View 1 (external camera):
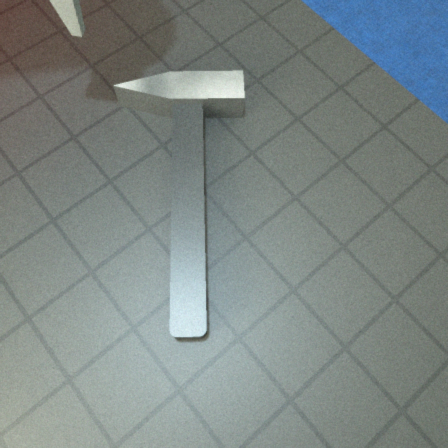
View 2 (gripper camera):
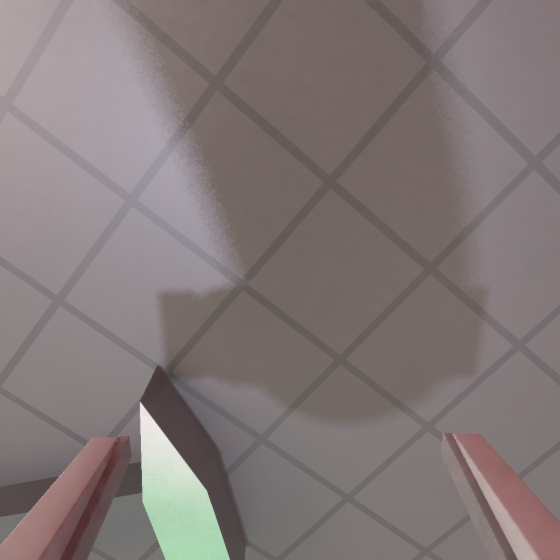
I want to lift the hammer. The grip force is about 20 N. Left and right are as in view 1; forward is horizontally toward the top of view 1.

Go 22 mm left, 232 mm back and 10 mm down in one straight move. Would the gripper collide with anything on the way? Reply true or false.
false
